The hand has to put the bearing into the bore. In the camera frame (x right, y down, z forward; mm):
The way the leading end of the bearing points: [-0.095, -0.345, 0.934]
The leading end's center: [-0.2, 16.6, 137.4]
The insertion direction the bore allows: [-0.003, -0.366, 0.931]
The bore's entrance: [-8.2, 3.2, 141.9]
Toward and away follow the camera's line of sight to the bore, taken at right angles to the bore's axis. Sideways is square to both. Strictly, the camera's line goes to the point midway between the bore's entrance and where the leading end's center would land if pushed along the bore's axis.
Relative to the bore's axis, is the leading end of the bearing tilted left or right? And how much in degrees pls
5 degrees left

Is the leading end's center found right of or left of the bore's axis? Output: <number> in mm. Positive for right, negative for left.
8.6

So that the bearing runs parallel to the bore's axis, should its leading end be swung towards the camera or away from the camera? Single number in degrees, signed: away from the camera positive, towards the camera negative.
-2

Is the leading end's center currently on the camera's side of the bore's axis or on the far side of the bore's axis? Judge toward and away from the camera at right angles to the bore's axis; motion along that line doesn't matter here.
far side
